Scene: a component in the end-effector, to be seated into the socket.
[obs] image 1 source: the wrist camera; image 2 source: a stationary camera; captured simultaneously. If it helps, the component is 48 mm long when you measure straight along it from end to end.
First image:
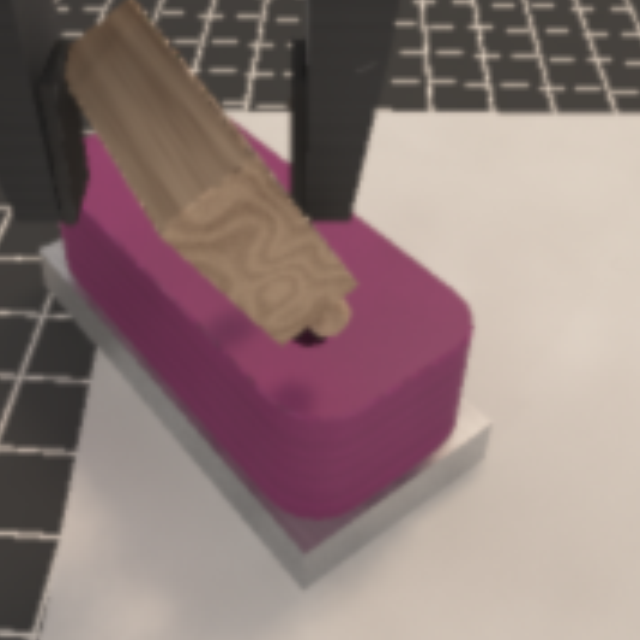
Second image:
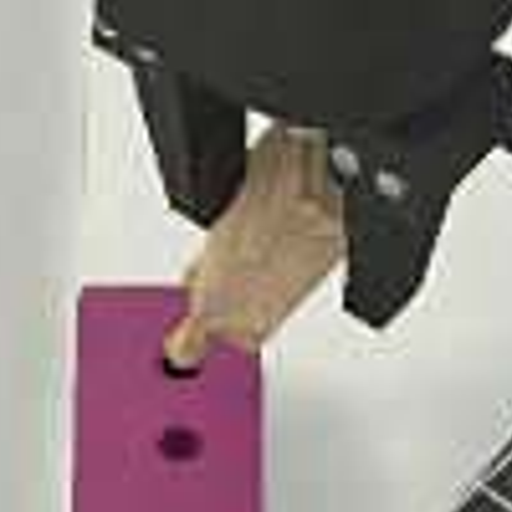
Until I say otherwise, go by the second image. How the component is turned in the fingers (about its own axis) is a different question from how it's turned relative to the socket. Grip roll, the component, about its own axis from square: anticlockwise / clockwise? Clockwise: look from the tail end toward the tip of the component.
anticlockwise

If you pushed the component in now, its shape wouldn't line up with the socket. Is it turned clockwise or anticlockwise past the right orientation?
It's turned clockwise past it.

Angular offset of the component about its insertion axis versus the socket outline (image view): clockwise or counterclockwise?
clockwise

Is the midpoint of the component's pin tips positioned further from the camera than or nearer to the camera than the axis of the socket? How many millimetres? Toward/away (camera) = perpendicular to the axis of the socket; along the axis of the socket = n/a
further, 8.4 mm

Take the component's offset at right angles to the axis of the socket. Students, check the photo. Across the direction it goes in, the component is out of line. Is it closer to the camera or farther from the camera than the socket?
Farther

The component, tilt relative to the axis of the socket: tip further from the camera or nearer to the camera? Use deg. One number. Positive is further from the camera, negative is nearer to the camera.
-1

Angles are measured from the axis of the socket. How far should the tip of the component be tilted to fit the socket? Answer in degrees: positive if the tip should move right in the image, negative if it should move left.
+31°
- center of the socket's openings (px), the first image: [275, 296]
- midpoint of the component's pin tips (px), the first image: [301, 277]
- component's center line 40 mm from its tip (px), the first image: [177, 141]
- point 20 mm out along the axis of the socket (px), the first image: [276, 201]
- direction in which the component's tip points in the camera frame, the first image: [0.39, 0.48, 0.79]
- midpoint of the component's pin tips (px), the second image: [188, 319]
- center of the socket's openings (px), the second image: [180, 401]
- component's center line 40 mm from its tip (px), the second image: [315, 179]
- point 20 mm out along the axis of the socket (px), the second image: [179, 324]
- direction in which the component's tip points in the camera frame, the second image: [-0.55, 0.58, 0.60]
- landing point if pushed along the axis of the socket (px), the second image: [189, 362]
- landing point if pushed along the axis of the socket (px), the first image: [300, 329]
